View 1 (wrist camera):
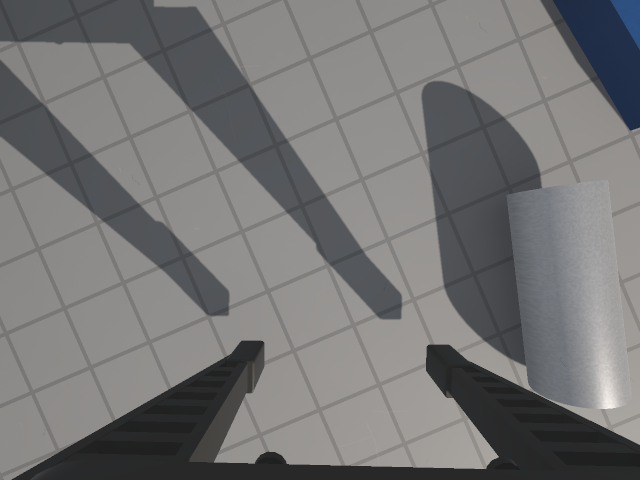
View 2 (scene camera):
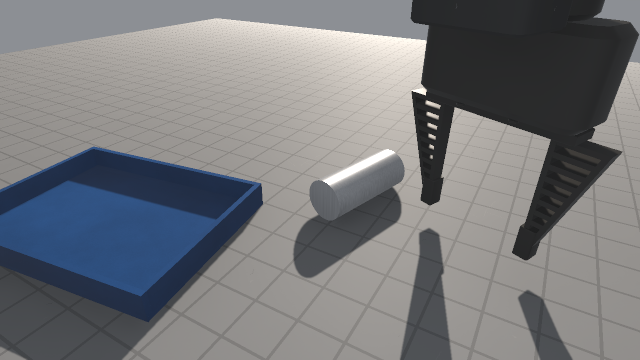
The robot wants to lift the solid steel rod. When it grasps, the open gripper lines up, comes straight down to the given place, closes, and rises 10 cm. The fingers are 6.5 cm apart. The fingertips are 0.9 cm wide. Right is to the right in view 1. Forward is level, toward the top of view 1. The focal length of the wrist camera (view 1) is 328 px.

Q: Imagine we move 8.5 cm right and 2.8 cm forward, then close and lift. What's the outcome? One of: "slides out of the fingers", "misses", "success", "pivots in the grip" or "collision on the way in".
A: success
